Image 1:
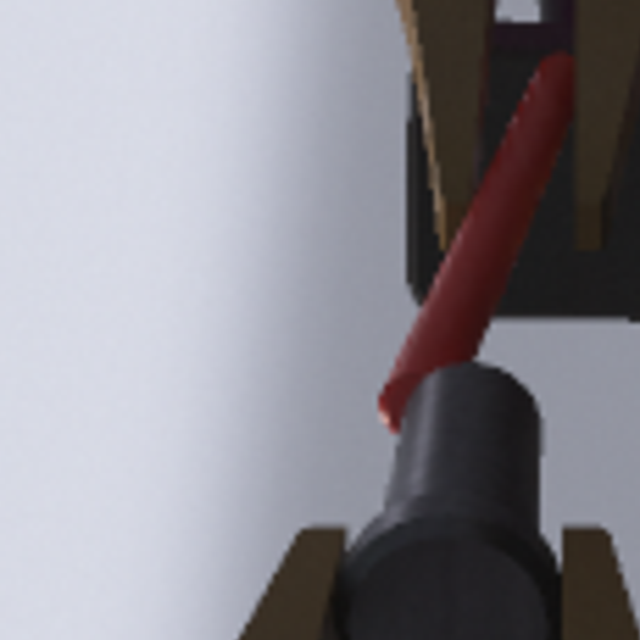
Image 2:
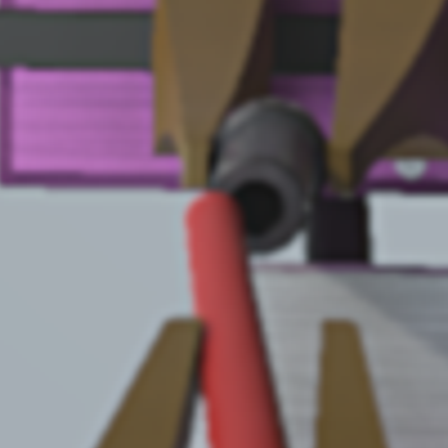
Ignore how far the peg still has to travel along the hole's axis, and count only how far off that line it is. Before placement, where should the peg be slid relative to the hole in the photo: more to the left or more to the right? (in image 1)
It should be slid more to the right.

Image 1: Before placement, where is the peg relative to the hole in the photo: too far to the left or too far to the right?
It's too far to the left.

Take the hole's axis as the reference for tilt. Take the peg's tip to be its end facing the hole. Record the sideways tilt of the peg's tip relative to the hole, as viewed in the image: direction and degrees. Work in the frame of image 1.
Left, 7°

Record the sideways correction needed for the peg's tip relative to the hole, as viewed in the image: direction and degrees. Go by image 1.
Right, 7°

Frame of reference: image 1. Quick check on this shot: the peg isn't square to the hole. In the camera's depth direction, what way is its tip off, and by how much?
Away from the camera, 6°

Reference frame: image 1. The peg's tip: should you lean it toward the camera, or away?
toward

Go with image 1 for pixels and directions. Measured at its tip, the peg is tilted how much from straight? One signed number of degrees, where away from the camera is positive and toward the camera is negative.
+6°
